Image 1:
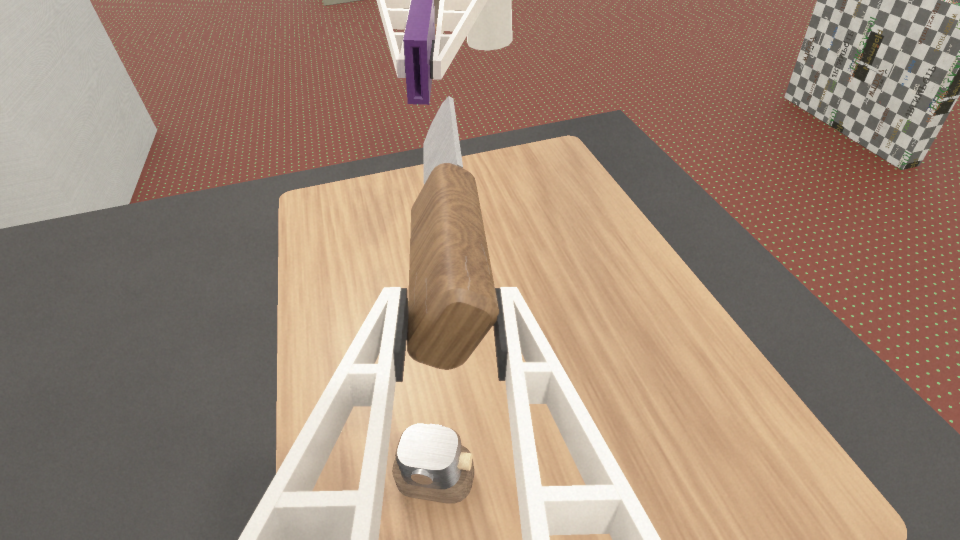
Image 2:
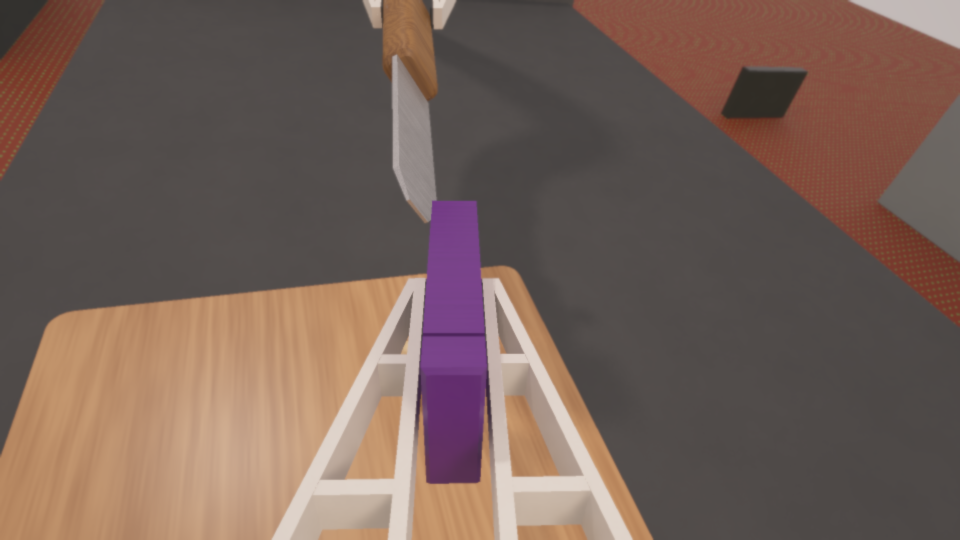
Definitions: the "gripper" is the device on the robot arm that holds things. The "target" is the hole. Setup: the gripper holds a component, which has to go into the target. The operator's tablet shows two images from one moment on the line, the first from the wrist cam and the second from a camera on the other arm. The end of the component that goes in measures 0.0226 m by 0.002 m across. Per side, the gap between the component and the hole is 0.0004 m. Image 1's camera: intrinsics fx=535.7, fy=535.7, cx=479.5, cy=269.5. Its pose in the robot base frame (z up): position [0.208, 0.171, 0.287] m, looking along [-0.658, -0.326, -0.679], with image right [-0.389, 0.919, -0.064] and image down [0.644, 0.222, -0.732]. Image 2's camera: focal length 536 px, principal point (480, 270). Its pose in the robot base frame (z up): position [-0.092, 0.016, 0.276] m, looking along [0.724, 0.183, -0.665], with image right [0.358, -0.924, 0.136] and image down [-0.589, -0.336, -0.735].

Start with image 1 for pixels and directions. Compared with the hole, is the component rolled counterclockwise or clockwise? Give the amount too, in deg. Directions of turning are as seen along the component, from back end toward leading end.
28° clockwise
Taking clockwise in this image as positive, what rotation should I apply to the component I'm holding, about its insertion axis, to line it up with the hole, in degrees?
-28°
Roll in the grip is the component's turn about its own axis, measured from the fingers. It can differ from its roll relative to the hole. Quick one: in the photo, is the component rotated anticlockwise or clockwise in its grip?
It's rotated clockwise in its grip.
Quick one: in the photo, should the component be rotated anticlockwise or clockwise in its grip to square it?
It should be rotated anticlockwise in its grip.
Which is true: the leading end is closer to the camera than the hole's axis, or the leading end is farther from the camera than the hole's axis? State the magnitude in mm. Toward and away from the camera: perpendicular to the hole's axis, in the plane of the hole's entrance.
1.6 mm farther
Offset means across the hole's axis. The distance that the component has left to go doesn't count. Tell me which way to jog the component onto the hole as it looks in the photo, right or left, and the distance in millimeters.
Left, 11.0 millimeters
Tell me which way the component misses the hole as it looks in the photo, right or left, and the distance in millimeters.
Right, 11.0 millimeters
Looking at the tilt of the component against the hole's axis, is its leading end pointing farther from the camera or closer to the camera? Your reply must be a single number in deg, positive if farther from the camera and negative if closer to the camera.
13
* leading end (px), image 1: (437, 114)
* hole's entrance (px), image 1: (416, 73)
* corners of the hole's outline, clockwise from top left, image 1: (412, 48), (418, 48), (421, 97), (415, 97)
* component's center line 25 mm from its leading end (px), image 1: (439, 137)
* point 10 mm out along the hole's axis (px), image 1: (415, 85)
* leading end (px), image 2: (417, 211)
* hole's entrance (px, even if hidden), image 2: (454, 255)
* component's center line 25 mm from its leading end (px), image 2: (414, 157)
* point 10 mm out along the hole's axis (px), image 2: (454, 233)
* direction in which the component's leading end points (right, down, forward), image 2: [0.11, 0.76, -0.65]
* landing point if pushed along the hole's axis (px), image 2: (411, 266)
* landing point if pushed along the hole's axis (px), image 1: (440, 81)
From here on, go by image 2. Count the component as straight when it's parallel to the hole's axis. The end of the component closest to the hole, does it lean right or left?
It leans right.
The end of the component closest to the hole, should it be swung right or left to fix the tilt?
It should be swung left.
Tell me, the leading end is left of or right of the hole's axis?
left
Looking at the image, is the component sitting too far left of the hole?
Yes
